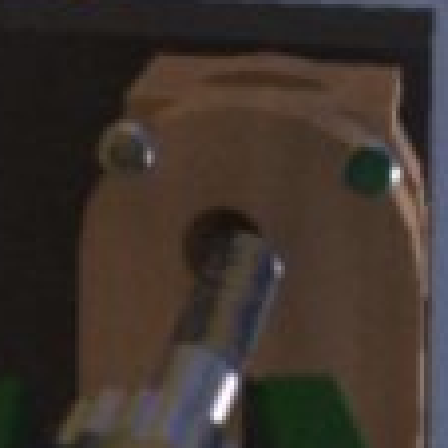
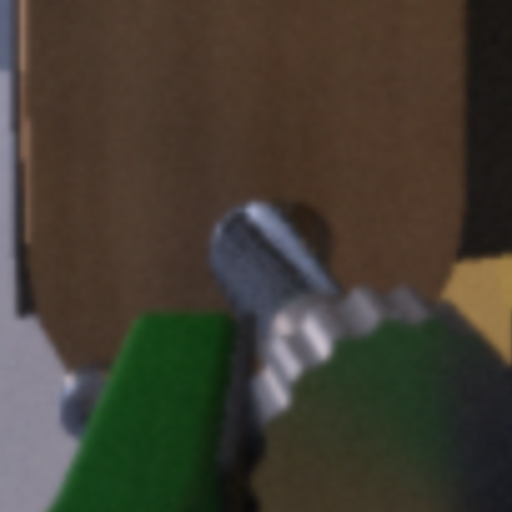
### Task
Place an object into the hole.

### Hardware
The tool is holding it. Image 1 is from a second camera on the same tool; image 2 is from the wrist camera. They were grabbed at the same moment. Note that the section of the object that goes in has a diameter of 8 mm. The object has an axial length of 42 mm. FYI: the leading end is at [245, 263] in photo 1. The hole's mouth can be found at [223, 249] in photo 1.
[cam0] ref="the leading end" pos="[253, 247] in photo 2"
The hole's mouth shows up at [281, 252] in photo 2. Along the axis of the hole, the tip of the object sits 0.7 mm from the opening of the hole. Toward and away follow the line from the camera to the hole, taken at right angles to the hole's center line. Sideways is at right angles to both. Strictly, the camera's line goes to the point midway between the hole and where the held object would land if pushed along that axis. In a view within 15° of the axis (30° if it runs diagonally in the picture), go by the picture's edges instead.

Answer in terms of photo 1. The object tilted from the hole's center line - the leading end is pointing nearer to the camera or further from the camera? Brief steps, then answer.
Leading end at [245, 263]
20 mm back along its center line: [199, 373]
If it were straight, that would be at [214, 349]
The difference has a component of 28.5 px further from the camera
At about 9.95 px/mm, that's 28.5 / 9.95 = 2.9 mm
Its rear end leans asin(2.9 / 20) = 8° that way, so its leading end points nearer to the camera
So: Nearer

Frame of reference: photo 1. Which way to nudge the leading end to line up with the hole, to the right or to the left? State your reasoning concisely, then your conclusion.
Leading end at [245, 263], hole at [223, 249]
Gap along the axis ≈ 0.7 mm
Pushed straight in, it lands at [246, 260]
Its miss has a component of 25.4 px to the right
Scale that way ≈ 9.21 px/mm
Offset = 25.4 / 9.21 = 2.8 mm
So: Left

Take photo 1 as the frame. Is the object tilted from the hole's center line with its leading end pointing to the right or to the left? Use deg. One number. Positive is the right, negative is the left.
1

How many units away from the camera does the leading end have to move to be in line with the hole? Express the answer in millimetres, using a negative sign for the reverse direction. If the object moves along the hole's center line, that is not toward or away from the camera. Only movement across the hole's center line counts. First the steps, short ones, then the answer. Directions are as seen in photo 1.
Photo 1: leading end at [245, 263], hole at [223, 249]
Photo 2: leading end at [253, 247], hole at [281, 252]
Let g be the gap along the axis, d the offset away from photo 1's camera, and s the offset to the right in photo 1
s ≈ 2.8 mm
In photo 1 it looks 0.4 mm out along the axis: 0.41 g + 0.91 d - 0.02 s = 0.4
In photo 2 it looks -1.3 mm out along the axis: 0.47 g - 0.69 d - 0.54 s = -1.3
Solving: g = 0.7 mm, d = 0.2 mm
So: -0.2
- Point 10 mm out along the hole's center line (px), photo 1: [207, 288]
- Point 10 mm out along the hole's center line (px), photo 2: [301, 311]
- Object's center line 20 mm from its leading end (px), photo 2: [311, 338]
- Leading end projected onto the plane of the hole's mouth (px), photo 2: [251, 244]

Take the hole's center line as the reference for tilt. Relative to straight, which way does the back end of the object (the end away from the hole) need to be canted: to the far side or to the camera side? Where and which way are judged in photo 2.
Far side

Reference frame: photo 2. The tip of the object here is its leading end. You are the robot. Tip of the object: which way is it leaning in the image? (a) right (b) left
b

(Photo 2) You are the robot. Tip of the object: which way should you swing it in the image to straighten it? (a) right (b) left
a
